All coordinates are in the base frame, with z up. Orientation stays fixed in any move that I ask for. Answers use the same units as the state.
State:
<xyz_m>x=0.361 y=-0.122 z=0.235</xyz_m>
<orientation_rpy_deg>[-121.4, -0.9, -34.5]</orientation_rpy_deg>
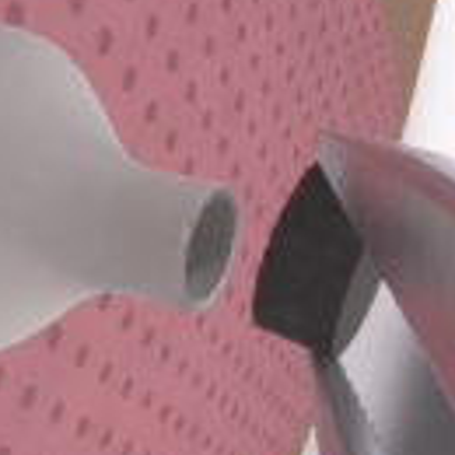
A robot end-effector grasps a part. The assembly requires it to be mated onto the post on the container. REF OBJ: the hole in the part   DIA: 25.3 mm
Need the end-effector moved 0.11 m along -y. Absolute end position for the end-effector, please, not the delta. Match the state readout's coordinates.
x=0.361 y=-0.232 z=0.235
